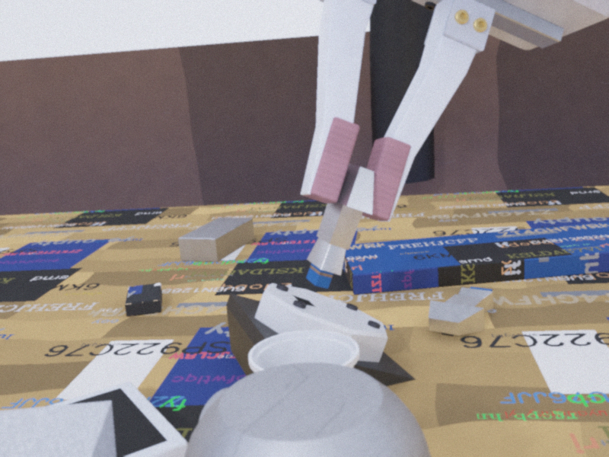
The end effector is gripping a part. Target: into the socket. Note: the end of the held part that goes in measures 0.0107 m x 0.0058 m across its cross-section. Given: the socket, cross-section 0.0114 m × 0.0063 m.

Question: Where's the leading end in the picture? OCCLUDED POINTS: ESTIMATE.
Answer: (317, 284)
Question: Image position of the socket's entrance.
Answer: (304, 301)
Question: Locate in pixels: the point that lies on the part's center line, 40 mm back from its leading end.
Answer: (353, 182)
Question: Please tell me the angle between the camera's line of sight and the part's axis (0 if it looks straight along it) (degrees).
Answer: 81°
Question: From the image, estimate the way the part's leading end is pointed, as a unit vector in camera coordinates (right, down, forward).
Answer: [-0.33, 0.94, 0.09]
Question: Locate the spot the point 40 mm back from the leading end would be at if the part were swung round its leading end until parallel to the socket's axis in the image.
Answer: (353, 182)
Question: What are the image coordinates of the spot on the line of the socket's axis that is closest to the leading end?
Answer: (313, 276)
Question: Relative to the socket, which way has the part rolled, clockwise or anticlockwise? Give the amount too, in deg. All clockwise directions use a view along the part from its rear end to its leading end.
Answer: 0°
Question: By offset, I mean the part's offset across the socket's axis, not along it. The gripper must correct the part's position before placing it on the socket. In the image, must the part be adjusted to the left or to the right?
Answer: To the left
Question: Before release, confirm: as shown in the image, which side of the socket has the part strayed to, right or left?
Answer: Right
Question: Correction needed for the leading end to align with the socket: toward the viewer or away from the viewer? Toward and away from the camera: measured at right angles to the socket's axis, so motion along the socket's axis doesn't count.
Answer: away
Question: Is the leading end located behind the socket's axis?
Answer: no
